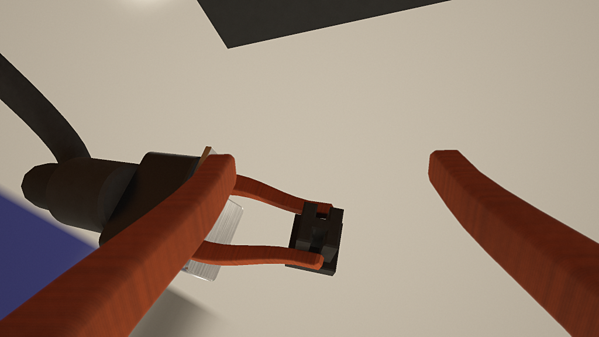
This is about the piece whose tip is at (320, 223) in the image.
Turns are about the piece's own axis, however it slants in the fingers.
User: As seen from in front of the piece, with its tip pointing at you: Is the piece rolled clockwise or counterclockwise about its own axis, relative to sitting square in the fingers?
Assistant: Counterclockwise
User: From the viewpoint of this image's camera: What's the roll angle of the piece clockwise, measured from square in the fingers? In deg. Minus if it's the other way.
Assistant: -6
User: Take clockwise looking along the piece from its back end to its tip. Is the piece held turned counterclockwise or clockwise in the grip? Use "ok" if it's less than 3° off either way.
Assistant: Clockwise
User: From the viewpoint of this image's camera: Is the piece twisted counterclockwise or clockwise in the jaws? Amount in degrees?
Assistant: Counterclockwise, 6°
